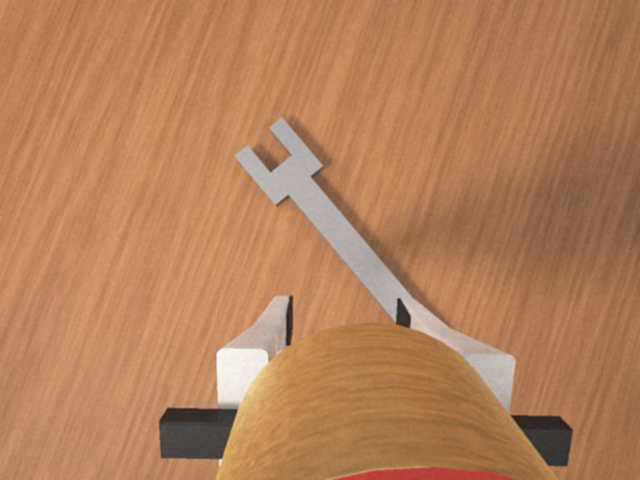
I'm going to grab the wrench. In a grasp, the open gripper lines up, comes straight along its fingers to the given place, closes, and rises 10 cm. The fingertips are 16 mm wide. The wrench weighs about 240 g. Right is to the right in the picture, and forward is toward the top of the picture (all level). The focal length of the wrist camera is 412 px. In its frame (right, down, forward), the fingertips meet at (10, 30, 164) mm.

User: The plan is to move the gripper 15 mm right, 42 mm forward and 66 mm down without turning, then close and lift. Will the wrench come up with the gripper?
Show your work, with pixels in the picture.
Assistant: Open fingertips: (327, 227) and (399, 229)
Their height above the table: 5 mm
Way in: a finger hits the wrench at (326, 239).
Answer: No
